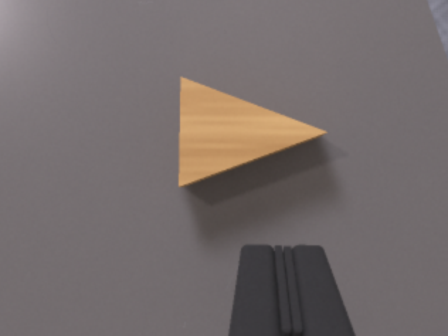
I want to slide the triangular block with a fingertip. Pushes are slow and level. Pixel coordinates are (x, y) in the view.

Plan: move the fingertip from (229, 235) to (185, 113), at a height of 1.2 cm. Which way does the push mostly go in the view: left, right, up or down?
up

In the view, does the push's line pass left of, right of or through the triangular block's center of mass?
Left of it

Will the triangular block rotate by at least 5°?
Yes.
